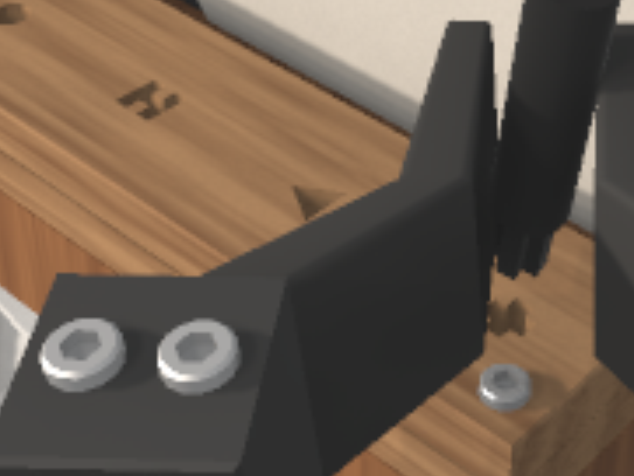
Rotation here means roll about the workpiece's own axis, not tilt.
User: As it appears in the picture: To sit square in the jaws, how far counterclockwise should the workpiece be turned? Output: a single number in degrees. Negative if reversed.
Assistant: 25
